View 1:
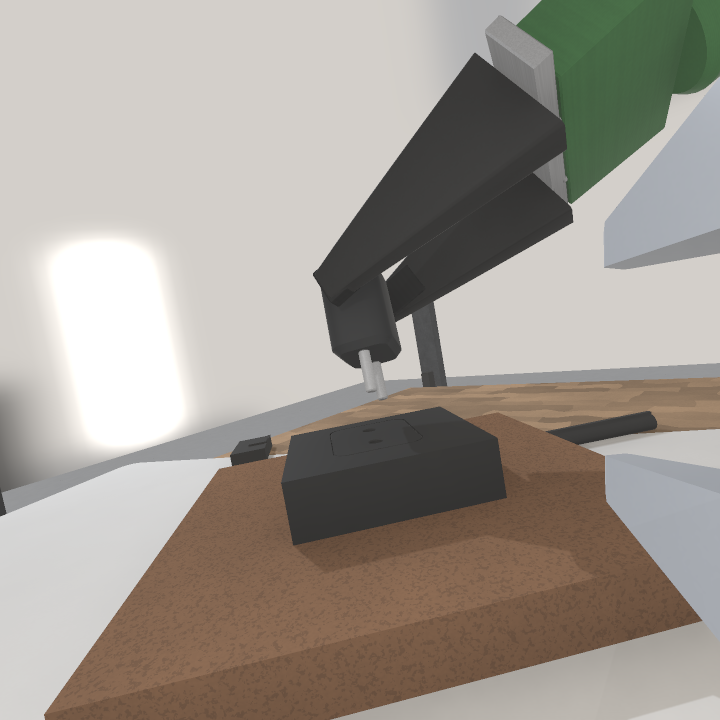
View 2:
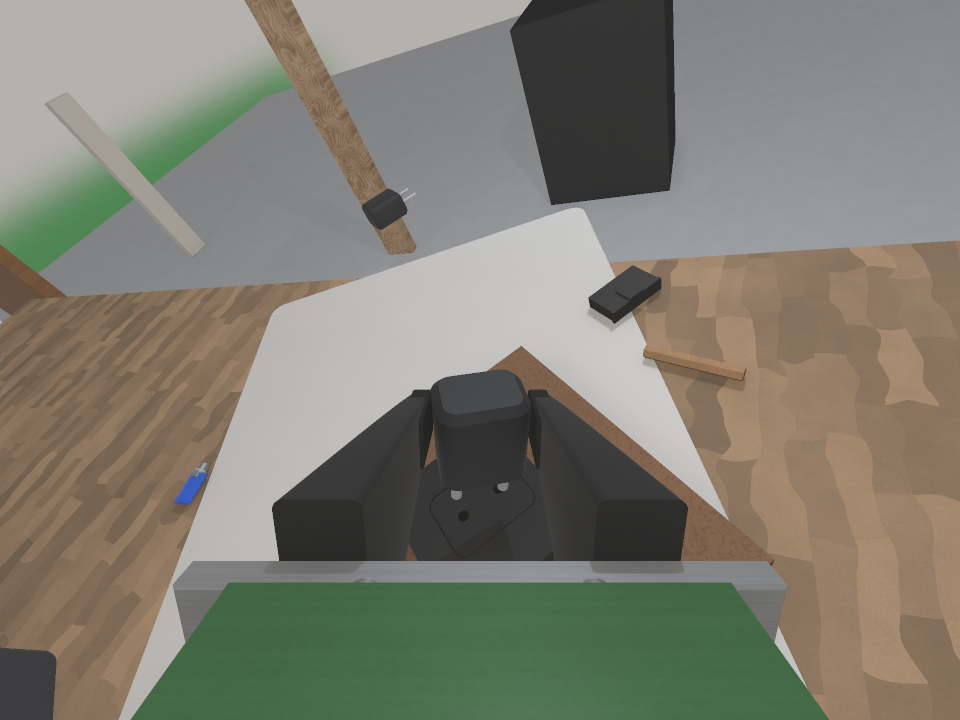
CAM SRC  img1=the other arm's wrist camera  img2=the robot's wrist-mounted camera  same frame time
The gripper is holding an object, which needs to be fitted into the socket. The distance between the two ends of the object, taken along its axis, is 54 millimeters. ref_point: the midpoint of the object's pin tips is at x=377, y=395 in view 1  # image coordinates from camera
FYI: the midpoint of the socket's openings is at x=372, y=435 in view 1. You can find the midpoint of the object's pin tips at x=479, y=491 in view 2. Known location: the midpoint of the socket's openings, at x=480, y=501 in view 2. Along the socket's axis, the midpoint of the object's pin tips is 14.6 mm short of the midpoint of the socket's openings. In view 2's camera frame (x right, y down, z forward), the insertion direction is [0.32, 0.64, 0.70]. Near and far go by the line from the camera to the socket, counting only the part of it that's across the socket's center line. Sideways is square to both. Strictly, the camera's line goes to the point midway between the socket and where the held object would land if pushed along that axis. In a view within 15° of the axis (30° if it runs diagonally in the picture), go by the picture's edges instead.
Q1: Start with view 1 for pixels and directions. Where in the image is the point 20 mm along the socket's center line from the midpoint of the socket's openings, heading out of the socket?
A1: x=363, y=385

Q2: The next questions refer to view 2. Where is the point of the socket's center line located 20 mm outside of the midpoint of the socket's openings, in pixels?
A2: x=464, y=480

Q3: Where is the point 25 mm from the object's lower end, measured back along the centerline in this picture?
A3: x=479, y=449

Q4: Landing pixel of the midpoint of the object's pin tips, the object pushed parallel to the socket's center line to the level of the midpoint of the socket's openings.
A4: x=490, y=506

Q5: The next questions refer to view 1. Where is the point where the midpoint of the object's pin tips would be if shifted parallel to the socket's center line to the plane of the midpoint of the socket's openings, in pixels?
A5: x=384, y=431

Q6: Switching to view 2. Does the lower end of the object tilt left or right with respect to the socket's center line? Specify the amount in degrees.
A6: 21.2° left

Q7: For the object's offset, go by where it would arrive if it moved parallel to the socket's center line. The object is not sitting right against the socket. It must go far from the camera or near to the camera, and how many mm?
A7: Far from the camera, by 5.0 mm.

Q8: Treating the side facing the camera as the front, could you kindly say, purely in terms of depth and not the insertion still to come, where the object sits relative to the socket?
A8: In front of it

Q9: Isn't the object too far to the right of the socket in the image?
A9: Yes

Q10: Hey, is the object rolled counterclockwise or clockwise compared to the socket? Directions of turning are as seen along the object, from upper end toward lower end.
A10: clockwise

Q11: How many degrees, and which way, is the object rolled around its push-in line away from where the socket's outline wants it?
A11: 18.3° clockwise.

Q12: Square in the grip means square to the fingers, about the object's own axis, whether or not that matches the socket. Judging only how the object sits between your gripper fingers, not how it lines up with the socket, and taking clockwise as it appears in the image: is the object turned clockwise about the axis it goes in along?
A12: No

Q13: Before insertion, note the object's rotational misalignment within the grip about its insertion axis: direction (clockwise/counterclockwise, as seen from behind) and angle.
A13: Counterclockwise, 12.6°

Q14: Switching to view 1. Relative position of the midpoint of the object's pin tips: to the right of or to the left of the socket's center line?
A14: right

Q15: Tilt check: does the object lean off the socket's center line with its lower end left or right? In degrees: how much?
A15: 1.5° right

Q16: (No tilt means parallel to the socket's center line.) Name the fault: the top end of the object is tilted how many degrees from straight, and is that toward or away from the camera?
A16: 21.2 degrees away from the camera
